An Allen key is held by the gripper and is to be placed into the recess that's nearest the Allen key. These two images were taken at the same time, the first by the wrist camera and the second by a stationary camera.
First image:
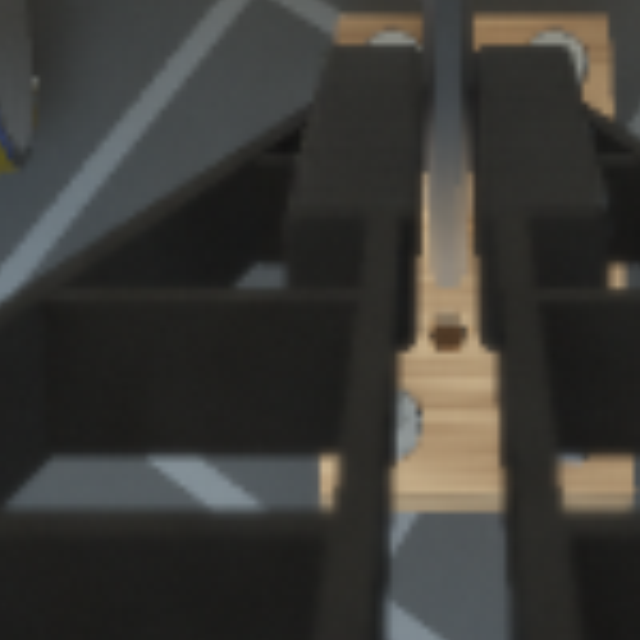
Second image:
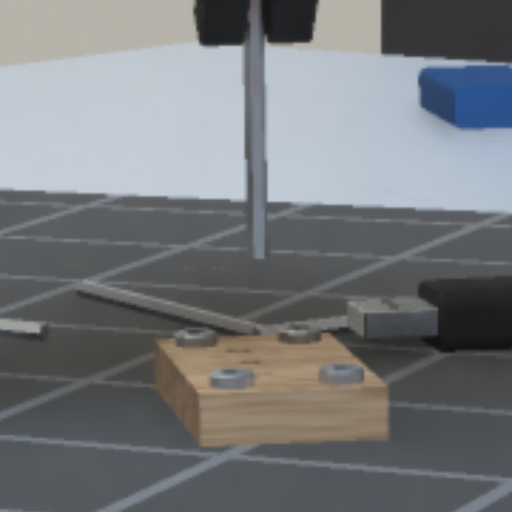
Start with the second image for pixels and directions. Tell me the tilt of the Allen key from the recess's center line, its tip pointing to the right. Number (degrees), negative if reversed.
0

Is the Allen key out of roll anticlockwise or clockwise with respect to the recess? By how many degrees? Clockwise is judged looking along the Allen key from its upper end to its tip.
Can't tell exactly from this view: somewhere between 23° clockwise and 19° anticlockwise. I'd look again from closer, or from another side.
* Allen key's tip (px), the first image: [448, 271]
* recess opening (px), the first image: [448, 331]
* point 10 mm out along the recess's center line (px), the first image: [448, 297]
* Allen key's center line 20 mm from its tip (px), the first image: [448, 185]
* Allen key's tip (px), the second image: [257, 258]
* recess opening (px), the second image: [260, 373]
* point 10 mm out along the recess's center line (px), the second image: [258, 305]
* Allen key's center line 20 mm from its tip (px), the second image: [255, 120]
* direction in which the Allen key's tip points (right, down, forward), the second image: [0.03, 0.99, 0.12]
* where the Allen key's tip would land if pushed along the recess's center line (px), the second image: [260, 373]
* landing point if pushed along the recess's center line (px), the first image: [448, 329]

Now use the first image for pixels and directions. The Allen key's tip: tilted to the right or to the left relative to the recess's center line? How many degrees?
0°
